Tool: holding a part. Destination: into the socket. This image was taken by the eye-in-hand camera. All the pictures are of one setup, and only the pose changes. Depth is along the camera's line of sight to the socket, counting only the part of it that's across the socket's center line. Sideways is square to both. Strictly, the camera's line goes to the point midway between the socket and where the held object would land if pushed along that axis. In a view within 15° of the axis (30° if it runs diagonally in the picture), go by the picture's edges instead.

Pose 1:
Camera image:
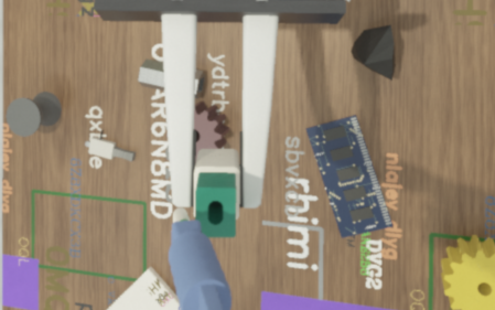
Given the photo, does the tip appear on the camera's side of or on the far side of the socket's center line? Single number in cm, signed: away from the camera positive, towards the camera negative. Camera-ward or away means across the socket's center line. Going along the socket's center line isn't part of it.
0.34
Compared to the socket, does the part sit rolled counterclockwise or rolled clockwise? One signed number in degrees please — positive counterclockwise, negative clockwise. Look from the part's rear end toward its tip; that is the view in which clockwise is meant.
0
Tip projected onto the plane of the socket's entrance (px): (180, 217)

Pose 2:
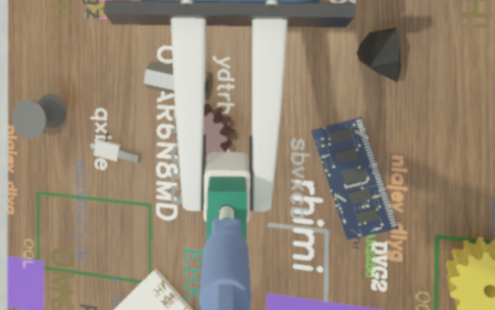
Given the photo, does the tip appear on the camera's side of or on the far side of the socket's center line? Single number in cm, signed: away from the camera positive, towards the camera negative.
0.00
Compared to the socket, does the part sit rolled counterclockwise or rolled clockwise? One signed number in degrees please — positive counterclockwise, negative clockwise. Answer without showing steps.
0
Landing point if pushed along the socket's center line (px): (226, 216)

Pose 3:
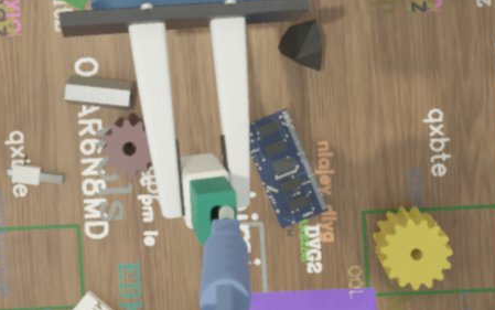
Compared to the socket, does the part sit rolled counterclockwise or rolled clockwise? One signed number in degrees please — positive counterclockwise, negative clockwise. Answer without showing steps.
0
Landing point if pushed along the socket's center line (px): (226, 216)

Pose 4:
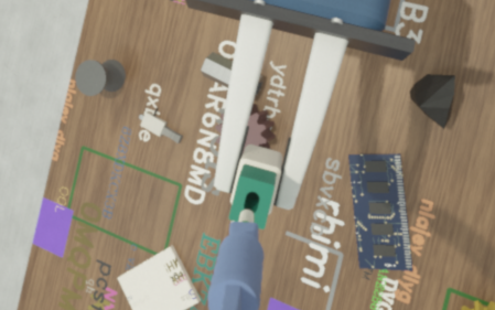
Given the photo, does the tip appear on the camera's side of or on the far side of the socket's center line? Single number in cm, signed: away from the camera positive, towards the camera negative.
-0.01
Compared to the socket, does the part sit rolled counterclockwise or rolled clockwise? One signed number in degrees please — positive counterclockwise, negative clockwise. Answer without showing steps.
13
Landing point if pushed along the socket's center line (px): (251, 202)
